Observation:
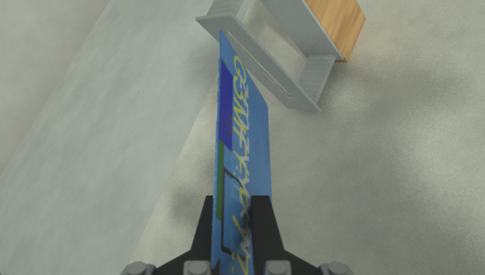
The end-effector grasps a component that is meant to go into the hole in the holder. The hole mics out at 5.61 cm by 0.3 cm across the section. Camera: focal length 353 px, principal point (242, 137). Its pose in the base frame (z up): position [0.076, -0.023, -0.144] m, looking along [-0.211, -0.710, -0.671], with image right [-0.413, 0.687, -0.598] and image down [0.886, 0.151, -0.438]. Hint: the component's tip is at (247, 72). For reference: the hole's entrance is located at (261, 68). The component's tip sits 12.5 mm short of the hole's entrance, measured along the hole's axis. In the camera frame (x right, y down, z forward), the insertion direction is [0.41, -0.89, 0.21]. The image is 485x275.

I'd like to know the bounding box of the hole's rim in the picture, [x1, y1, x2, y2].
[223, 32, 292, 98]
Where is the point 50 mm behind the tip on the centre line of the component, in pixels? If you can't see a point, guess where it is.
(248, 179)
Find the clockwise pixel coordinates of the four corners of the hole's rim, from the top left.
(223, 32), (228, 32), (292, 98), (288, 97)
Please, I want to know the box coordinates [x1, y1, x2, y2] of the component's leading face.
[221, 31, 266, 103]
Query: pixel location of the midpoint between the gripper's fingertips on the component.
(237, 206)
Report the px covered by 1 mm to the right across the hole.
2.0
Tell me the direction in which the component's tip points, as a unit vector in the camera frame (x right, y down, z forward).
[0.00, -0.87, 0.49]
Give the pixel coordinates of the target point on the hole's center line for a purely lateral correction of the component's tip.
(251, 90)
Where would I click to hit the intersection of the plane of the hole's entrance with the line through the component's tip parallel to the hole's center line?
(258, 48)
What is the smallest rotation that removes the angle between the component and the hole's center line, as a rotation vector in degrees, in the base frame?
[0, -3, -29]
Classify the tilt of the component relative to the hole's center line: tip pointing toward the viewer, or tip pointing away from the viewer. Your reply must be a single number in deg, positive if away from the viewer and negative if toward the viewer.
20.5
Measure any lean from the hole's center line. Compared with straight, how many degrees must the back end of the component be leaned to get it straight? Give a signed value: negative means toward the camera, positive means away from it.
+20.5°
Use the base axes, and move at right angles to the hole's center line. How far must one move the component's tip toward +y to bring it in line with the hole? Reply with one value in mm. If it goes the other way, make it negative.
-10.5
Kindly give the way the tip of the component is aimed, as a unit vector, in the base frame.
[-0.88, -0.48, 0.06]
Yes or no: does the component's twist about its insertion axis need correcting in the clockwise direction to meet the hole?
No
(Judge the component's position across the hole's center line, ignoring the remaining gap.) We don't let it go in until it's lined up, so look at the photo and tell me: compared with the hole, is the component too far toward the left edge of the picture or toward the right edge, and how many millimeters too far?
Toward the left edge, 5.2 mm
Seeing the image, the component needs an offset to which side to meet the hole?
The right
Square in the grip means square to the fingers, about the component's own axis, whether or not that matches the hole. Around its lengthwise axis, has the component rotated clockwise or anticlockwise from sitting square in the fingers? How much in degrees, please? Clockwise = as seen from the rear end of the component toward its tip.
anticlockwise, 22.8°
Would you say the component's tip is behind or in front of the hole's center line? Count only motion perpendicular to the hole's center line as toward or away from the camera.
in front
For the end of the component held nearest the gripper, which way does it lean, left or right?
right
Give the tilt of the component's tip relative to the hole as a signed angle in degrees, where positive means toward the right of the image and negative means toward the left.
-20.8°
